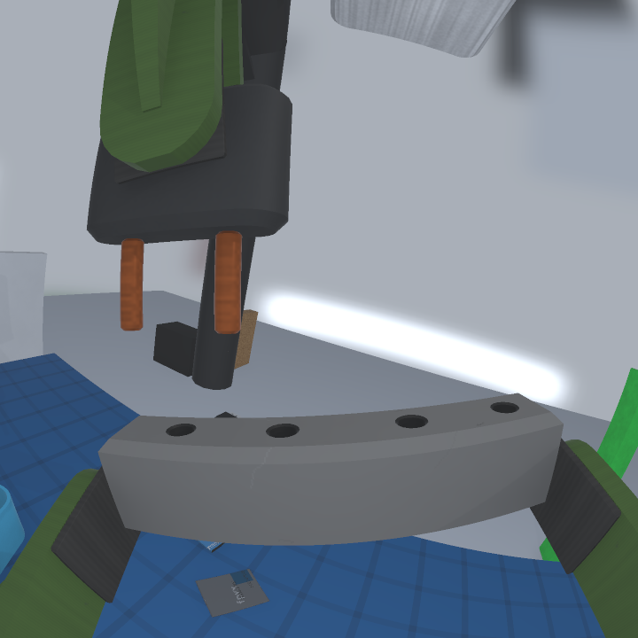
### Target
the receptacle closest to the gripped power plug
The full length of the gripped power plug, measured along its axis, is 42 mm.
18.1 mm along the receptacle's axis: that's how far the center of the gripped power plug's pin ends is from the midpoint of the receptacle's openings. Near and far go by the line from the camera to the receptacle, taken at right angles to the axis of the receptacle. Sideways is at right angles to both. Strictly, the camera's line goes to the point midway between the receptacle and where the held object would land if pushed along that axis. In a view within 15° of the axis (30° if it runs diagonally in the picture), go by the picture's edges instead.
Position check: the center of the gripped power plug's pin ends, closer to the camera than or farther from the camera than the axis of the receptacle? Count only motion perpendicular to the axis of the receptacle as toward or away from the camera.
Farther
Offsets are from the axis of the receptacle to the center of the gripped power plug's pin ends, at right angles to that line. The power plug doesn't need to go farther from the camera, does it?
No, it doesn't.
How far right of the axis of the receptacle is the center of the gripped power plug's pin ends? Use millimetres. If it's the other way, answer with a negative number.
-7
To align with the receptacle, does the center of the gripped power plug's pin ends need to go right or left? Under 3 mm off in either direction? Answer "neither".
Right
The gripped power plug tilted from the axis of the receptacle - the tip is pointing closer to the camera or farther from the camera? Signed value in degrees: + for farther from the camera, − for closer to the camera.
-1
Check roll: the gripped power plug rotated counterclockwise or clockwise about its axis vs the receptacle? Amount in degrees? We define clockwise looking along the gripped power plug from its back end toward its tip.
2 degrees clockwise
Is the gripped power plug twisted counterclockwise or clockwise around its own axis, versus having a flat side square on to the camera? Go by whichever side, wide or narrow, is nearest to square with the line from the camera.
Clockwise
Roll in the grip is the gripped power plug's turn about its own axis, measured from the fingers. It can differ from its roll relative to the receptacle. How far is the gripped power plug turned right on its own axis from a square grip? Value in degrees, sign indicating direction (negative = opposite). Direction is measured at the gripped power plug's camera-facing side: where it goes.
-4
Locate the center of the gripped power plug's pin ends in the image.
x=176, y=331
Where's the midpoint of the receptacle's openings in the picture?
x=229, y=430
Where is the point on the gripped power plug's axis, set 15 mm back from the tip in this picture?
x=177, y=243
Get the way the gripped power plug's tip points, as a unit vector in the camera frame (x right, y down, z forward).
[-0.01, 1.00, 0.06]
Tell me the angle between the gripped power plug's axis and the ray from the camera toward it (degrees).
84
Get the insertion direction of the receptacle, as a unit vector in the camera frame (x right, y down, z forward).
[0.06, 0.99, 0.10]
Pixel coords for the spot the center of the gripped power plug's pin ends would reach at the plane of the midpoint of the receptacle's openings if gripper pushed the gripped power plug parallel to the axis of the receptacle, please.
x=190, y=429
